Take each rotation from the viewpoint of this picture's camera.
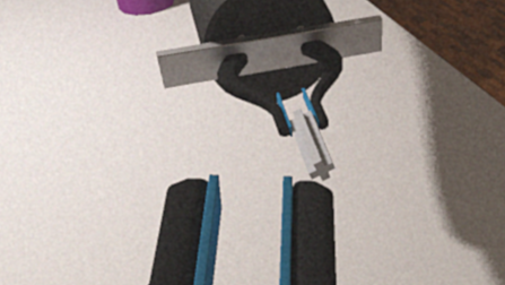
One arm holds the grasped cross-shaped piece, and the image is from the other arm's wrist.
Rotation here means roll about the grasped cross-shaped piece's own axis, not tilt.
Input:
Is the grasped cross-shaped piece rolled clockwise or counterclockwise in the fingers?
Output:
counterclockwise
